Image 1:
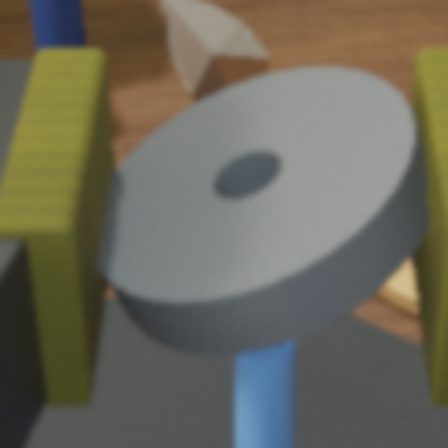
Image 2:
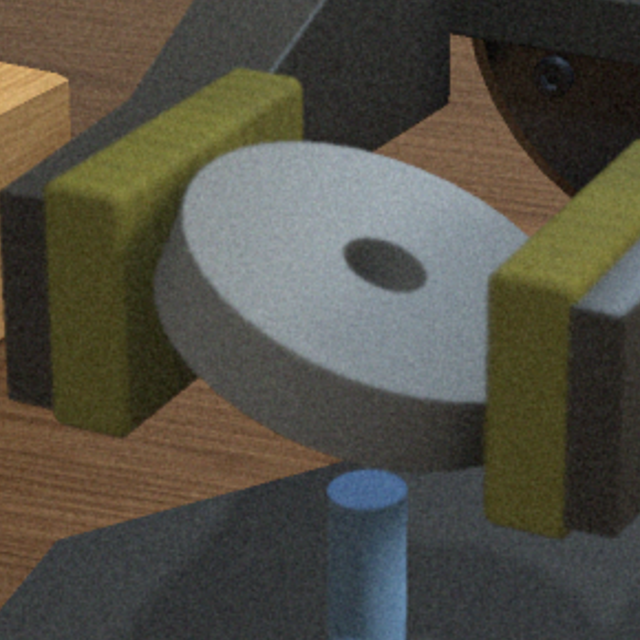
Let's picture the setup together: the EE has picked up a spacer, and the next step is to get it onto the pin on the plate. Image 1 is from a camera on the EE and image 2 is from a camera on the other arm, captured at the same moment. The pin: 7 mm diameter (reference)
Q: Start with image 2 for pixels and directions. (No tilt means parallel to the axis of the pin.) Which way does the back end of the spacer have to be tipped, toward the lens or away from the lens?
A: Away from the lens
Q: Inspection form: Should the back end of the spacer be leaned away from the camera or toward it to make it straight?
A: The back end should be leaned 9° away from the camera.
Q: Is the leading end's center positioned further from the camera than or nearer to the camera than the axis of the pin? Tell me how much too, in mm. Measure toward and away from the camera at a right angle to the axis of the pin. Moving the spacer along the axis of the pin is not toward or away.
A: nearer, 0.1 mm
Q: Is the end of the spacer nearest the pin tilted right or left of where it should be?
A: left
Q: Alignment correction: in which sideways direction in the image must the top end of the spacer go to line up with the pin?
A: Left
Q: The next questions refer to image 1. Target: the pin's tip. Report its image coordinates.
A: (264, 338)
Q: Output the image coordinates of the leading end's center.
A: (275, 229)
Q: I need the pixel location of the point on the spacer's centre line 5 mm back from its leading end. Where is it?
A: (257, 195)
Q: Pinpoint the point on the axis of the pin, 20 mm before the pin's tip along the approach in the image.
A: (265, 197)
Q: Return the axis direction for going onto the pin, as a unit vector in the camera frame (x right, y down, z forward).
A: [0.00, 0.80, 0.60]
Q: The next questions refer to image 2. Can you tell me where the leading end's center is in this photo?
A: (353, 336)
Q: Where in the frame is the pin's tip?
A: (367, 489)
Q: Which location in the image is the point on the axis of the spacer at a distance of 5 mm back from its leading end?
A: (373, 291)
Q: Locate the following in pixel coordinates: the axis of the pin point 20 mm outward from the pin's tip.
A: (368, 285)
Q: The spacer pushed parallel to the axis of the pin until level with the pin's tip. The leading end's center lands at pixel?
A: (353, 490)
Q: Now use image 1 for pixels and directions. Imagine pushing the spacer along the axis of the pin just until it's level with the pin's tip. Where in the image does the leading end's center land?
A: (274, 334)
